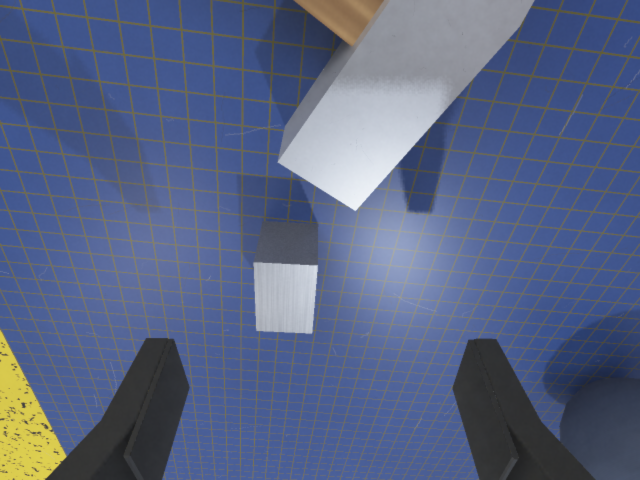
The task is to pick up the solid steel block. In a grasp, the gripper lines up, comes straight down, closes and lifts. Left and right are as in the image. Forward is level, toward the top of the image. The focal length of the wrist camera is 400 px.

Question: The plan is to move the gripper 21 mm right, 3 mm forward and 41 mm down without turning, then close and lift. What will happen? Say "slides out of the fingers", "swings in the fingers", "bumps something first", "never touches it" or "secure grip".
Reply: bumps something first

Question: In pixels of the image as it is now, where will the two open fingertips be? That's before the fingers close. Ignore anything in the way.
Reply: (267, 268) and (487, 268)

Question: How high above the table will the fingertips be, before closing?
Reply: 6 mm
